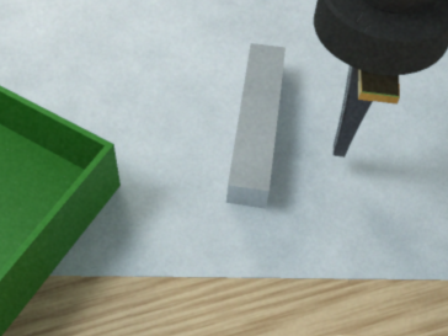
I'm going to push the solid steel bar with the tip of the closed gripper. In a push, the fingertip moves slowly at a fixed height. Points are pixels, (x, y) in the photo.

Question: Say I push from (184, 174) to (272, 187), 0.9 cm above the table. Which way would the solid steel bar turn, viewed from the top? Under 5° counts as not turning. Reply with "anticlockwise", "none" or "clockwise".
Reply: anticlockwise
